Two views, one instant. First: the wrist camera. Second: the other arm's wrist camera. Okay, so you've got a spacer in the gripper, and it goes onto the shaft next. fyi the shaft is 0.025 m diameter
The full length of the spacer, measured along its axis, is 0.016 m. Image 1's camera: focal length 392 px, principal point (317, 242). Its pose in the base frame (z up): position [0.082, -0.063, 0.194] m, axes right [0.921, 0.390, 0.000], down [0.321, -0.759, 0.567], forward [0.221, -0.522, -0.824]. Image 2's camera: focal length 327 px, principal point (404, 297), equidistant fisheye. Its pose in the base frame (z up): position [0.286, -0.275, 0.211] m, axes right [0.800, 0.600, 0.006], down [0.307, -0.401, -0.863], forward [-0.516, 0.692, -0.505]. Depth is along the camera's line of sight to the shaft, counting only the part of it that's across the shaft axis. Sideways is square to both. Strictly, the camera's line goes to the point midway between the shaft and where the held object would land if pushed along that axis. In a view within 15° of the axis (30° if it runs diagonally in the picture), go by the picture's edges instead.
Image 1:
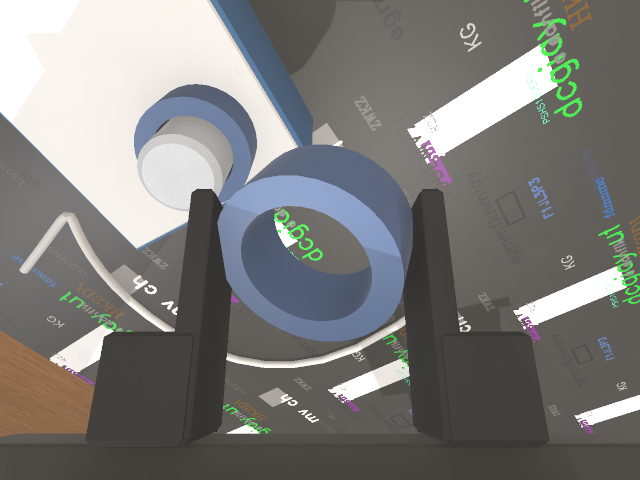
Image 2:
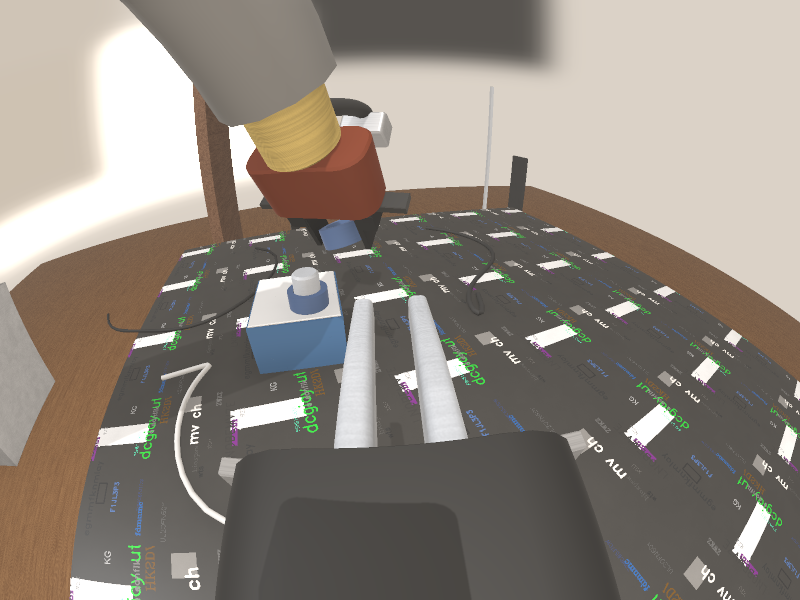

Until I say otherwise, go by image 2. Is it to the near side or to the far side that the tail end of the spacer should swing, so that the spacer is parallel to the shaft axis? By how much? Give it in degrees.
10 degrees to the near side

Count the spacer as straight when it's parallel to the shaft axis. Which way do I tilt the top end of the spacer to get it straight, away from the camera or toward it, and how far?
Toward the camera, 10 degrees

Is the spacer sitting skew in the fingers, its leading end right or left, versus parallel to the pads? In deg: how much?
18 degrees right

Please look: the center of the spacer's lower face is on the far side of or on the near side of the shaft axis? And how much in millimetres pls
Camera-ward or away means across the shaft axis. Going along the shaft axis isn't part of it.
18 mm to the near side

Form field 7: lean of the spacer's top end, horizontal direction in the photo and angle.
Left, 15°
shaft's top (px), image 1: (178, 177)
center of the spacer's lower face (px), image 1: (328, 226)
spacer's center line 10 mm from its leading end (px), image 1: (314, 250)
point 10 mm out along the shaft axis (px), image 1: (167, 193)
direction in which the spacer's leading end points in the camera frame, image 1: [0.31, -0.52, 0.80]
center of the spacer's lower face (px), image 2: (347, 241)
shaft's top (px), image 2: (304, 272)
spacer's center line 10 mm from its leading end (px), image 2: (343, 229)
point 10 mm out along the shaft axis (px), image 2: (303, 261)
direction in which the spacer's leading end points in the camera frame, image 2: [0.29, 0.87, 0.39]
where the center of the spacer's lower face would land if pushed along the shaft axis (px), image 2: (350, 275)
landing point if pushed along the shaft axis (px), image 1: (326, 169)

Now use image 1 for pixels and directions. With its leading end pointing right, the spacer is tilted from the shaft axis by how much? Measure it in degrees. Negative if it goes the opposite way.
17

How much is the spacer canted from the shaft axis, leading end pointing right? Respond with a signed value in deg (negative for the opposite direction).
17
